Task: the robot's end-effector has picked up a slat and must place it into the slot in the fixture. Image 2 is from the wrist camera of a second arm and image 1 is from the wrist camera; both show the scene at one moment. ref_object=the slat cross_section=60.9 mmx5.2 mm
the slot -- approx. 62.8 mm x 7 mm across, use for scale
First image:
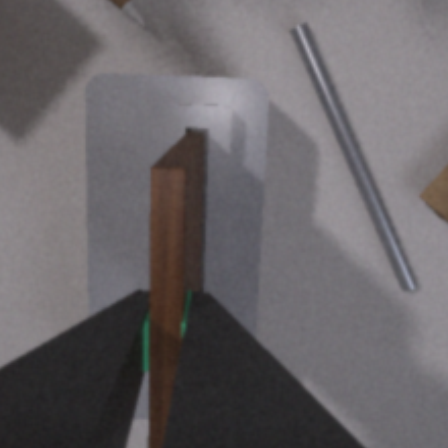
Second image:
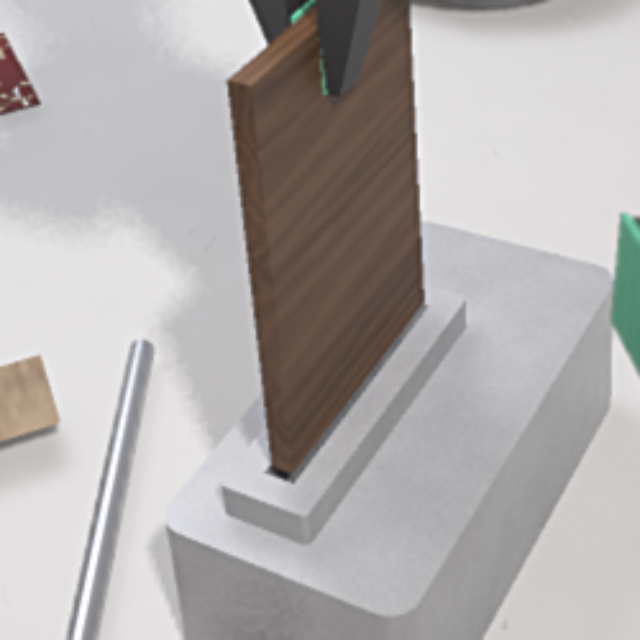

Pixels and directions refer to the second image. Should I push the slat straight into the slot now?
Yes. It's lined up and straight, so slide it straight in.
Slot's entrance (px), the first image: (194, 228)
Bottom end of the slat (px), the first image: (193, 230)
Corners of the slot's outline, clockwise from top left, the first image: (185, 127), (209, 128), (202, 322), (181, 321)
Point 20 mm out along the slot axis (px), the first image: (191, 244)
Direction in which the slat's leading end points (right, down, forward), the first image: [0.00, -0.22, 0.98]
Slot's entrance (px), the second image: (352, 383)
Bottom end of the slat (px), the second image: (353, 379)
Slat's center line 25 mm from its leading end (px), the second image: (345, 286)
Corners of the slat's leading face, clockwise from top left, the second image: (405, 296), (424, 302), (293, 474), (271, 466)
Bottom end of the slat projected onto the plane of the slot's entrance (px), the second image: (353, 383)
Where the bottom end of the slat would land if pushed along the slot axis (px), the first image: (193, 229)
